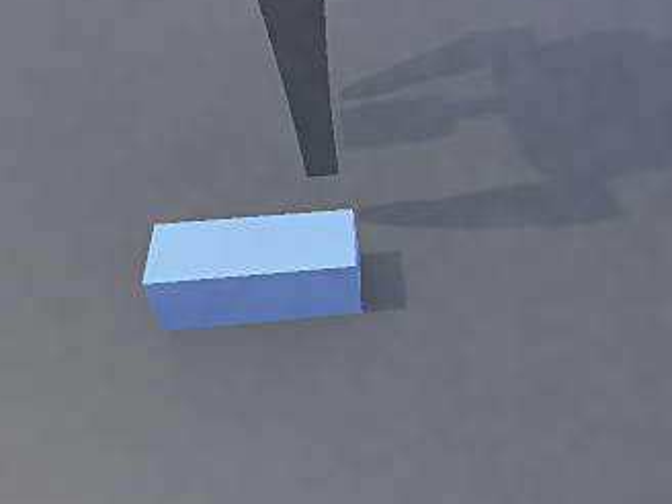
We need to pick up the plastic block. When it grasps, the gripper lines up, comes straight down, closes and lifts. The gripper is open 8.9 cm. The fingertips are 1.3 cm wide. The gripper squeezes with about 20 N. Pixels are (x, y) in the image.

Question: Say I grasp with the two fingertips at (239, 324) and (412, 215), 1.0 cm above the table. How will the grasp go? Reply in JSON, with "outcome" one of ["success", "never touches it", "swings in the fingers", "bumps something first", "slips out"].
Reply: {"outcome": "slips out"}
